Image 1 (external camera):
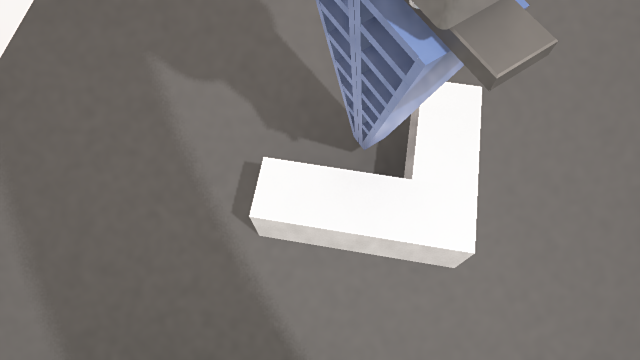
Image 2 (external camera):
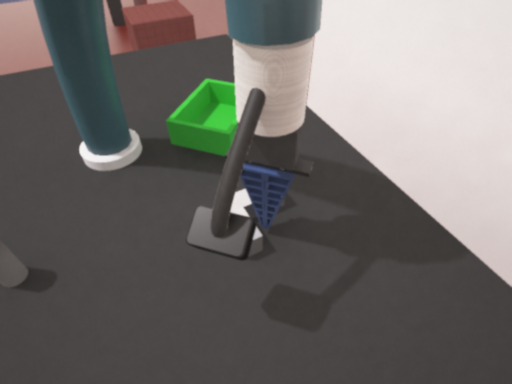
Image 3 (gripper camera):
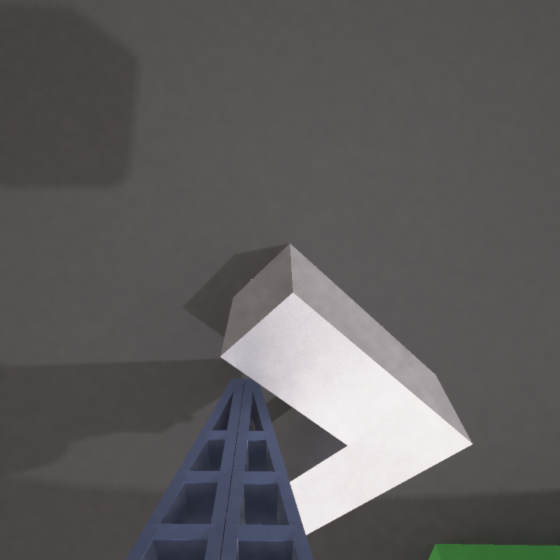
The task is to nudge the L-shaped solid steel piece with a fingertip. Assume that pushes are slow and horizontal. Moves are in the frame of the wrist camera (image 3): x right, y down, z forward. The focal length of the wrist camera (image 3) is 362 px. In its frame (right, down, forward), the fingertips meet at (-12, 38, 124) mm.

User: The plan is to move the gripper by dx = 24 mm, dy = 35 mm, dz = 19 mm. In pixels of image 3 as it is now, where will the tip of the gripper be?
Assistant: (310, 464)

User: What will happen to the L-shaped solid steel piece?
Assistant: It slides, and turns counterclockwise by about 30° (seen from above).
